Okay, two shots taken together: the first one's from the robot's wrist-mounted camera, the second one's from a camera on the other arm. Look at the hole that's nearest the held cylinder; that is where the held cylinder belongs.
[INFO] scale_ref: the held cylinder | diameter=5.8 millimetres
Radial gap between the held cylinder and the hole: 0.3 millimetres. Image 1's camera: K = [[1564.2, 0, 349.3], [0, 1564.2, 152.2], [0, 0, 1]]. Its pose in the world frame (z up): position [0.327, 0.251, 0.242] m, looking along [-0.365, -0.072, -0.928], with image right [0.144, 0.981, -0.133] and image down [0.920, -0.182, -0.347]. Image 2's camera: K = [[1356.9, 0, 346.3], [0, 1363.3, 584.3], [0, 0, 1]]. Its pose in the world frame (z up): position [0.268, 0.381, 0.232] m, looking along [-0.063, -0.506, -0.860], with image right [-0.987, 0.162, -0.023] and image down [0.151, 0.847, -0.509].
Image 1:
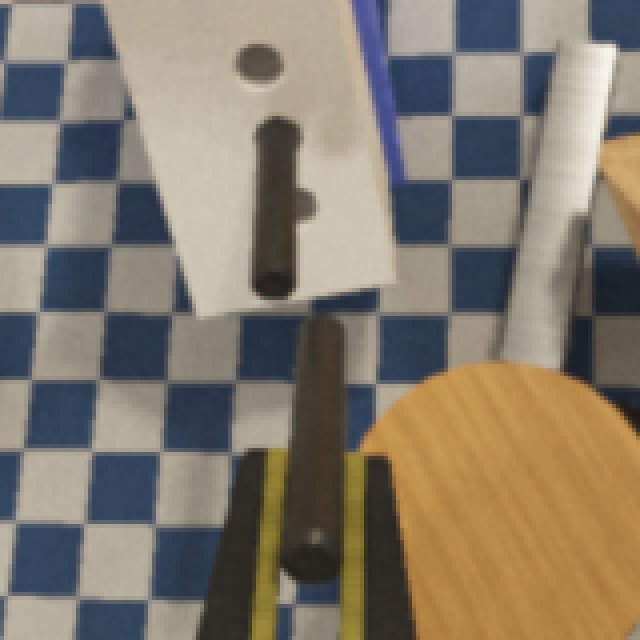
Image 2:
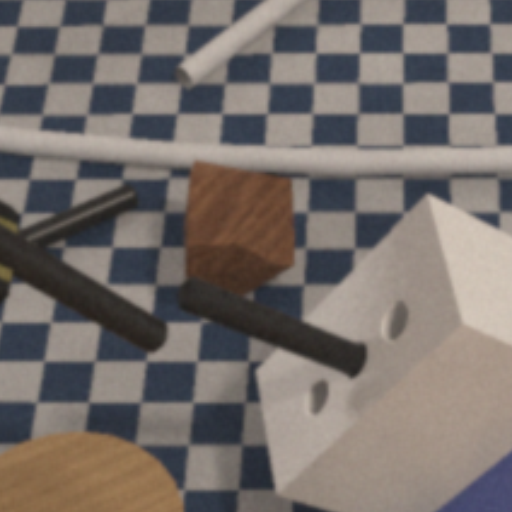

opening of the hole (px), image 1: (295, 208)
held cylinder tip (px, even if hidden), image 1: (322, 333)
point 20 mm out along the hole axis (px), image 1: (294, 287)
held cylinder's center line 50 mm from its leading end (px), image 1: (311, 562)
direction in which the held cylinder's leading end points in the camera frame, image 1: [0.00, -0.30, 0.95]
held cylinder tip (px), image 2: (159, 339)
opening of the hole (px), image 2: (316, 396)
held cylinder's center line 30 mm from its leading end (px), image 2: (11, 253)
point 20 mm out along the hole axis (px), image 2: (226, 363)
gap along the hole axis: 36.5 mm
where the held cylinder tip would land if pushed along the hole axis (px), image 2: (332, 403)
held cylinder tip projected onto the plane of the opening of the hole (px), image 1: (319, 180)

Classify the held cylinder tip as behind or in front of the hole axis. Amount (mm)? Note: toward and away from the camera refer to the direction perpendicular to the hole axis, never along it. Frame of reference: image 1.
in front, 4.6 mm

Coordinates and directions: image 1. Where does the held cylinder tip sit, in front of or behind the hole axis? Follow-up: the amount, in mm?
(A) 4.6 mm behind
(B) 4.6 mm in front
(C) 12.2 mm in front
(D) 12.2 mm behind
B

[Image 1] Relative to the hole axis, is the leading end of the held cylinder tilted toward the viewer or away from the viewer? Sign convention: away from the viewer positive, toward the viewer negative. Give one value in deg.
11.8

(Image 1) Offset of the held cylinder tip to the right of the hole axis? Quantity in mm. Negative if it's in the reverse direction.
3.4

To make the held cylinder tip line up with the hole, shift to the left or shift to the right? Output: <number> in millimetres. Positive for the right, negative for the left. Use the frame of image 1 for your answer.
-3.4

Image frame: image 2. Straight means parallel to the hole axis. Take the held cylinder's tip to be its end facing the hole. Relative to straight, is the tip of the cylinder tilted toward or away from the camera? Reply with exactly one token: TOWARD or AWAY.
AWAY

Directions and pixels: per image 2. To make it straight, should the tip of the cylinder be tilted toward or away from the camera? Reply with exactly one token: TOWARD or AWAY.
TOWARD
